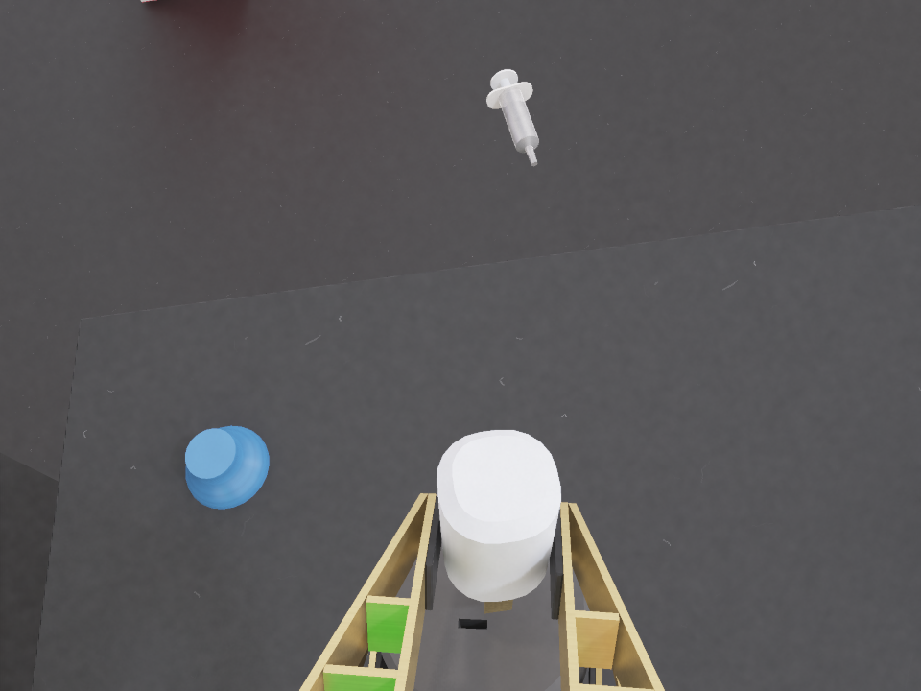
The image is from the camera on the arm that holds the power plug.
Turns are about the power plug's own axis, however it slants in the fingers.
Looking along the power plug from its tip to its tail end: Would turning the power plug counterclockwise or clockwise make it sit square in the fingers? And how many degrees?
counterclockwise, 12.2°
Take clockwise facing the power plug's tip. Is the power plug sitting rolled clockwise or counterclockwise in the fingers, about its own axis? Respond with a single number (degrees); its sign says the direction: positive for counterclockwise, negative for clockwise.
-12.2
